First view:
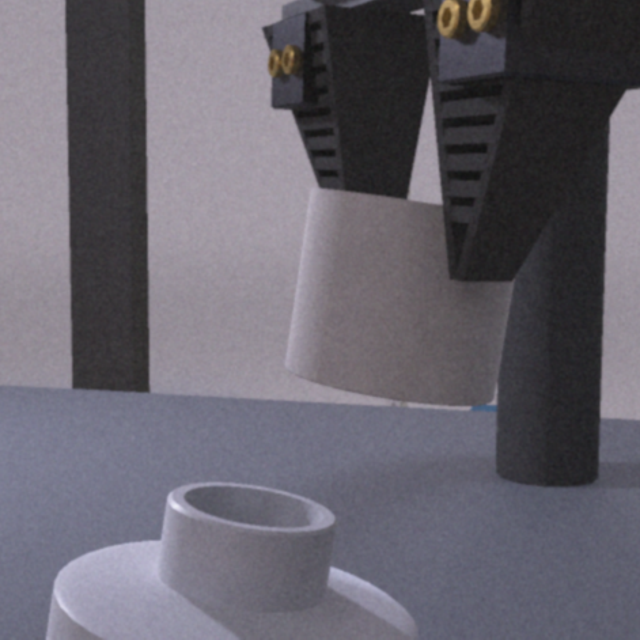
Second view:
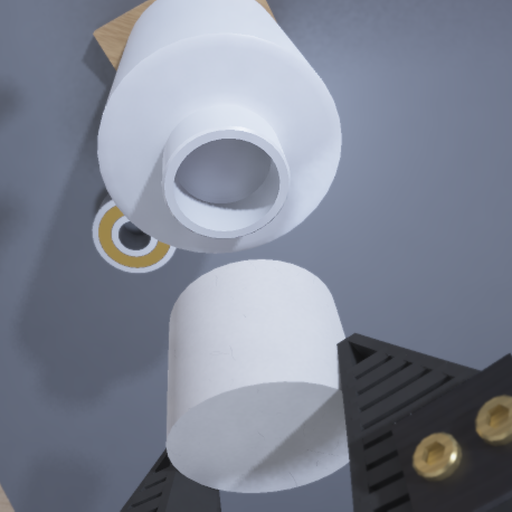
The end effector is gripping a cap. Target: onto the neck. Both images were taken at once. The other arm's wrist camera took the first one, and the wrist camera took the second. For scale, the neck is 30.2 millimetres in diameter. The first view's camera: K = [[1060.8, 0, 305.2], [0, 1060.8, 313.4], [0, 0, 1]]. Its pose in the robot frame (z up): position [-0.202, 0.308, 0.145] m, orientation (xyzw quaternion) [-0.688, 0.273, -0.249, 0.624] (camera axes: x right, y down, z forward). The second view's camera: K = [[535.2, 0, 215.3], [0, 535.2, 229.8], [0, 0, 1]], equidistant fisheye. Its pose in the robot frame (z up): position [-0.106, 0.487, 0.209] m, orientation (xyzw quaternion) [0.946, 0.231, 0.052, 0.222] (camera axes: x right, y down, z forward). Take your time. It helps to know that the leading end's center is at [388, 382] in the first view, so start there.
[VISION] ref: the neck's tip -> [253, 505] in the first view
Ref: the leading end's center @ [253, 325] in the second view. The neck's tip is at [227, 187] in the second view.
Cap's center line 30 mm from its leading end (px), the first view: [416, 208]
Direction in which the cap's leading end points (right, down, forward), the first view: [-0.15, 0.98, 0.09]
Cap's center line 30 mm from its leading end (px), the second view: [269, 441]
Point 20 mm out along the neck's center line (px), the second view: [235, 236]
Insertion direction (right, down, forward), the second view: [-0.07, -0.56, 0.82]
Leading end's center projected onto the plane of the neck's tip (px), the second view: [241, 253]
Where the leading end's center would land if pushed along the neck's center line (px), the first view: [364, 527]
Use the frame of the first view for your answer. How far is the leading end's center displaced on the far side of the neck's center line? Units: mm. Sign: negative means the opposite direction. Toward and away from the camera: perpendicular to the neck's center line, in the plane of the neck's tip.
-2
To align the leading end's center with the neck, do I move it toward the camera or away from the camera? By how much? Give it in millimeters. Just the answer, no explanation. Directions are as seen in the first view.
Away, 2 mm
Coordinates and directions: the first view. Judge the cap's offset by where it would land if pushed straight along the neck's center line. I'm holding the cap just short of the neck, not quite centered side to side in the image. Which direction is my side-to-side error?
Rightward.
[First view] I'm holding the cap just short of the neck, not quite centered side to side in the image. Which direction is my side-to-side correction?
Leftward.
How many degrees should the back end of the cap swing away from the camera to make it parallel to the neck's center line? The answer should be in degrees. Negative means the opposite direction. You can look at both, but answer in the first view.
1.3
